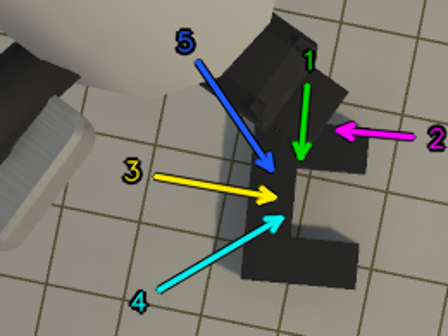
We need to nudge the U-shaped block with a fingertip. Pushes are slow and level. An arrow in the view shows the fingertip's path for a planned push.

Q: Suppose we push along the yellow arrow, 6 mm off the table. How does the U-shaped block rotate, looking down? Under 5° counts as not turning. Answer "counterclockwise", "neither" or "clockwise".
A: neither
